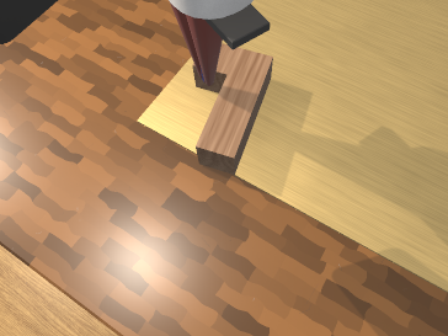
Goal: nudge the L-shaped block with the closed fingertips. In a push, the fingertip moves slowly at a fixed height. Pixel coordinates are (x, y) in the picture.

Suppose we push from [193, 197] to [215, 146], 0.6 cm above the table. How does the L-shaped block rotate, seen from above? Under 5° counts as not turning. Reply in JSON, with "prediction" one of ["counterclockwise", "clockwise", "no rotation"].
{"prediction": "no rotation"}
